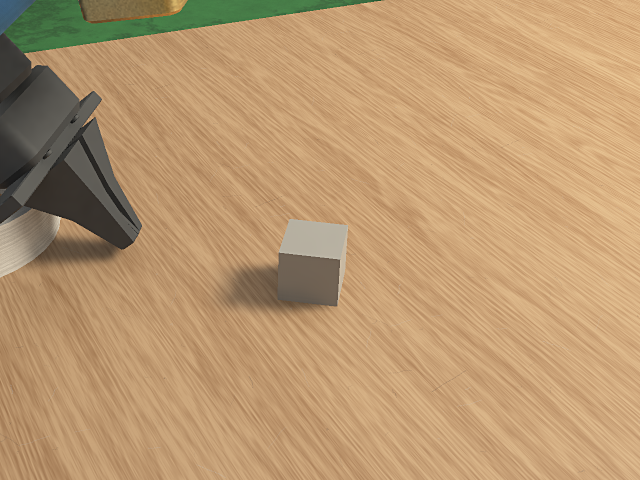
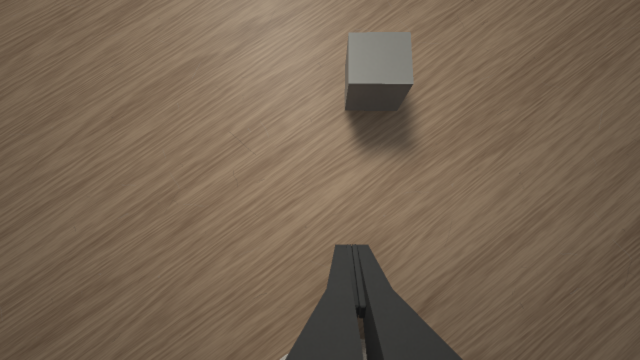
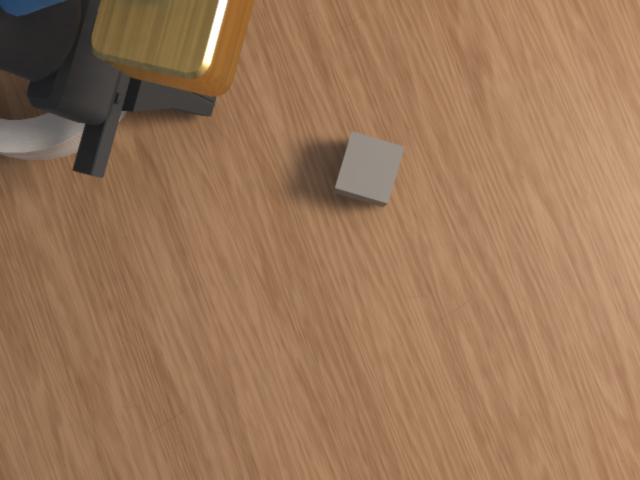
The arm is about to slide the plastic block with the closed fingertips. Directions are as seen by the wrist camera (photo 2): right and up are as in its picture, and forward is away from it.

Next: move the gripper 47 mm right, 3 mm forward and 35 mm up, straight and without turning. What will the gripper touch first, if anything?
Nothing
